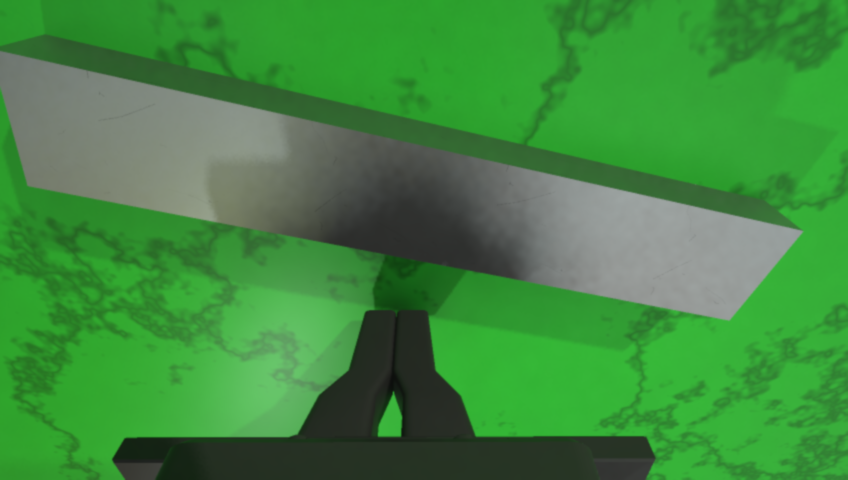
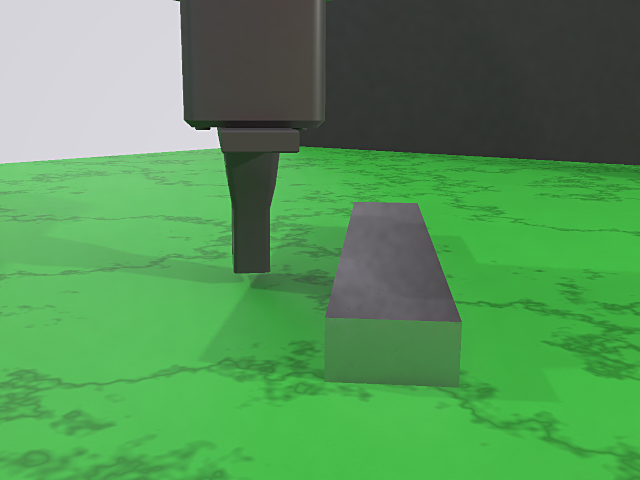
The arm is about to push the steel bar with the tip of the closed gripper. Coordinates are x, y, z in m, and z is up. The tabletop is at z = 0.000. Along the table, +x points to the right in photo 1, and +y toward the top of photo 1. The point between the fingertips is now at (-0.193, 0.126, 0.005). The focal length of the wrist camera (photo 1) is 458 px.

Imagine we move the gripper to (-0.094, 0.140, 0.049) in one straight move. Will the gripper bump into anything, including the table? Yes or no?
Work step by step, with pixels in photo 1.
Path of the gripper's tip: (397, 325) to (836, 423)
Height above the table: 0.005 m to 0.049 m
Nothing is in the way.
Answer: No

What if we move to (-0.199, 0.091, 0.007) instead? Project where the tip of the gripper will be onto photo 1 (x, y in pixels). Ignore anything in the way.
(380, 400)
